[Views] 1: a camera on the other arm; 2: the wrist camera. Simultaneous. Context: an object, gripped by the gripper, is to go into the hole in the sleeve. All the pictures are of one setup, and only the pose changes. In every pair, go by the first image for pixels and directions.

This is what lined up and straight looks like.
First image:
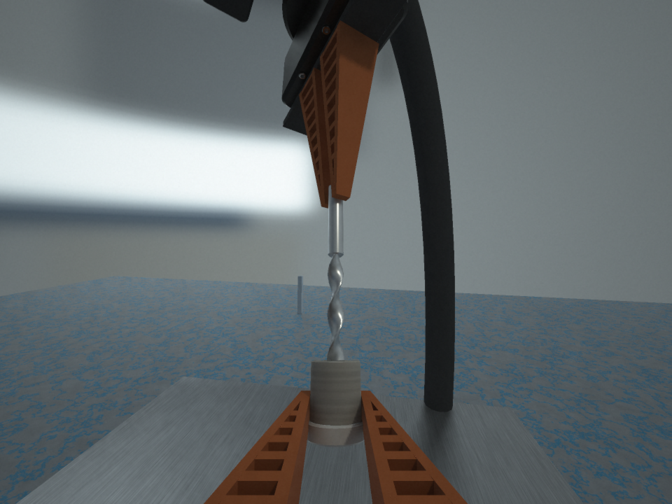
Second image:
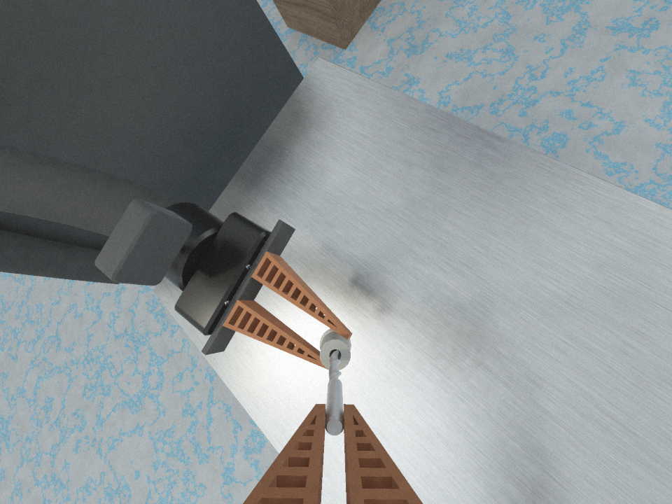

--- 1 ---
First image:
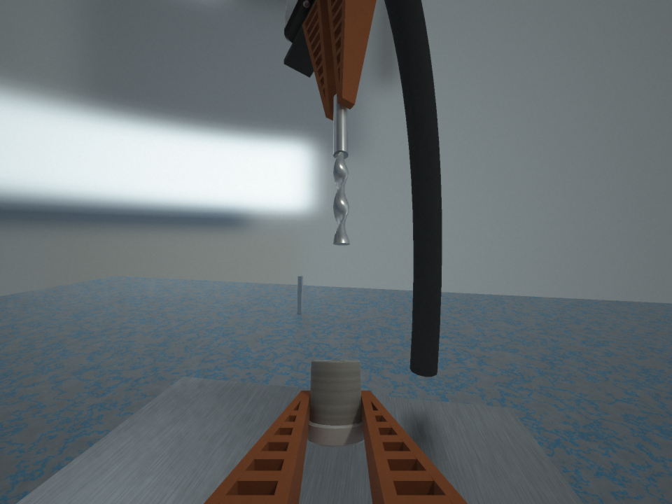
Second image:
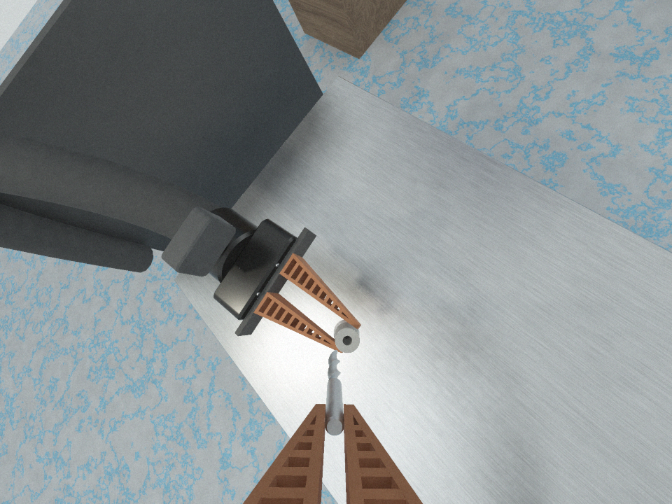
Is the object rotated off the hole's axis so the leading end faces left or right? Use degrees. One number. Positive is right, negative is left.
0
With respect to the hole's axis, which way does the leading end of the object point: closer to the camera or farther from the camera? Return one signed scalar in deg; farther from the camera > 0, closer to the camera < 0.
-1
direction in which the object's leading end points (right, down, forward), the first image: [0.00, 0.94, -0.34]

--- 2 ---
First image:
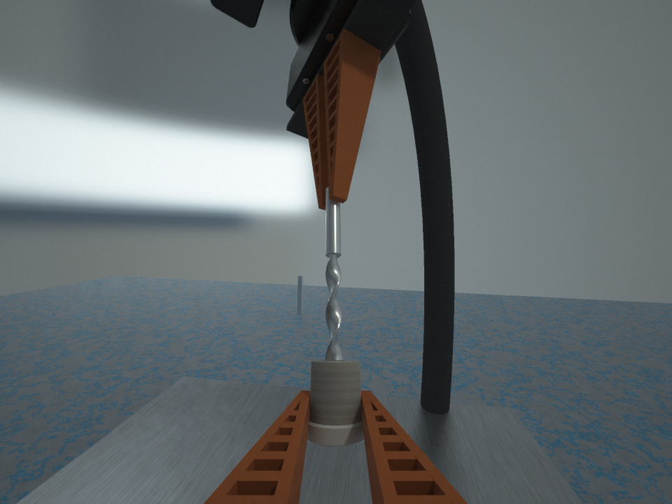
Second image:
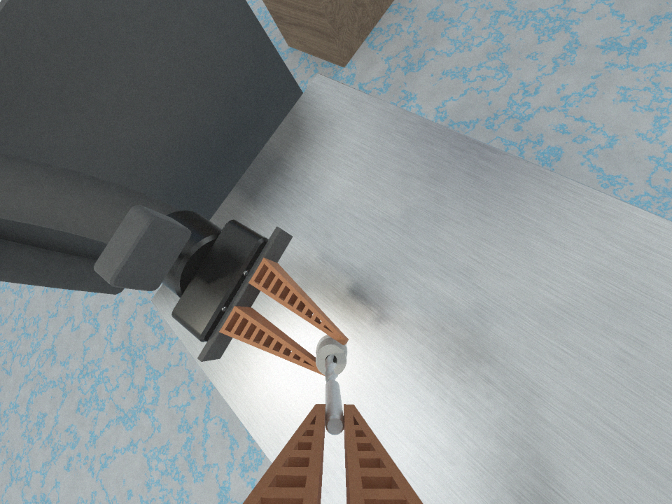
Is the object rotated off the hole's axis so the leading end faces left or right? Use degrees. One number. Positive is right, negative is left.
1
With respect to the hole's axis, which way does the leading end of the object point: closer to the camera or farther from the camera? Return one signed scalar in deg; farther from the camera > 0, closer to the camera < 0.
-2
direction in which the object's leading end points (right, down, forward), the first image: [0.01, 0.93, -0.37]

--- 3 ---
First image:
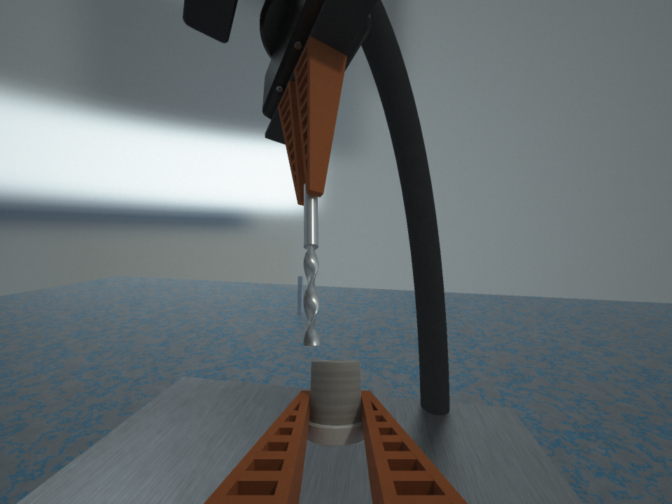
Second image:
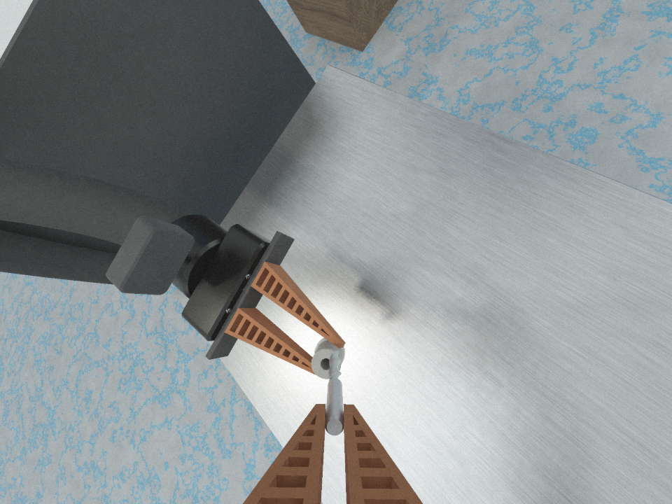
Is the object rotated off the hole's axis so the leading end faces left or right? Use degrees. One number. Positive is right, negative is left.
2
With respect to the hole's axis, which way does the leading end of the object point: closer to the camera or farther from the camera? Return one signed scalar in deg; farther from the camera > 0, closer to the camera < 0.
-4
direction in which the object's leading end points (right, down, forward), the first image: [0.04, 0.92, -0.39]
